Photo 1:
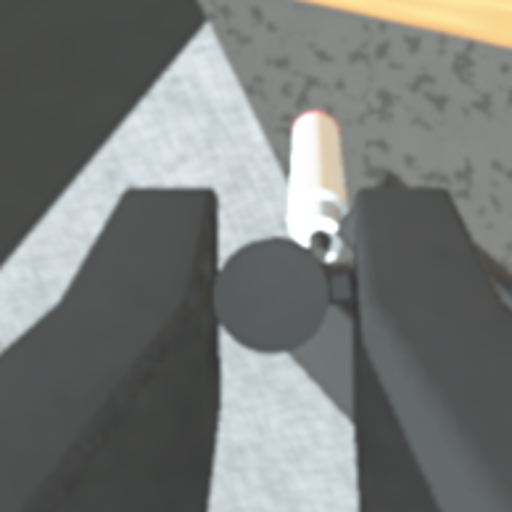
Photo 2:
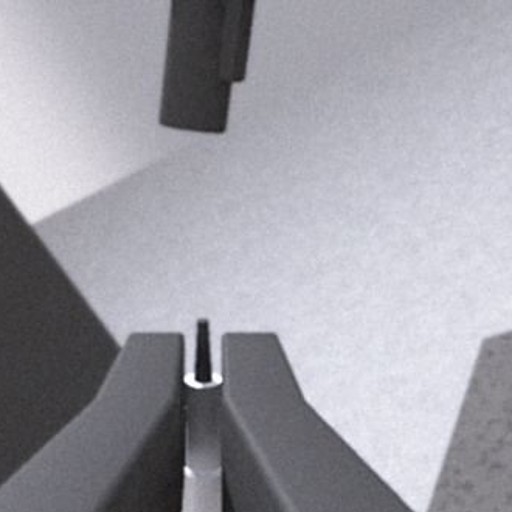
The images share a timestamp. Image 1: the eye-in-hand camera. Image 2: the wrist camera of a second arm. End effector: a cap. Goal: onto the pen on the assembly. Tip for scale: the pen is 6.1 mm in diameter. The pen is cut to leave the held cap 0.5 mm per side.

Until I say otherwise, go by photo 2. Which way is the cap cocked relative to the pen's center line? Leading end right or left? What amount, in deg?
left, 7 degrees

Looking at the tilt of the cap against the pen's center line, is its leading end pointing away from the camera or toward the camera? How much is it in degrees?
toward, 7 degrees

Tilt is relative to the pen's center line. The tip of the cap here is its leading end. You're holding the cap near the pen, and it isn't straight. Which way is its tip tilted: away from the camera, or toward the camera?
toward

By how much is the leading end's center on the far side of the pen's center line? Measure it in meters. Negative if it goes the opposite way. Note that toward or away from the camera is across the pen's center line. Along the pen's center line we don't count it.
+0.005

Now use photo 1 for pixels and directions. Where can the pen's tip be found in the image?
[320, 255]

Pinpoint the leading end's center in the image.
[278, 283]

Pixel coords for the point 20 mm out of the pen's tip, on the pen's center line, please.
[321, 291]

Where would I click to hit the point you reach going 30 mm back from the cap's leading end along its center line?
[272, 294]

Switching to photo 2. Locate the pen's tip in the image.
[202, 320]

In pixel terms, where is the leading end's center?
[191, 128]

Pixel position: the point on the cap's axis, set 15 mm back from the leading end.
[205, 14]

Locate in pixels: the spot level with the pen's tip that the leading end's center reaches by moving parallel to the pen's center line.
[193, 308]

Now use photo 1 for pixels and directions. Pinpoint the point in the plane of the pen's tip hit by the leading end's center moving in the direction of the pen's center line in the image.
[282, 236]
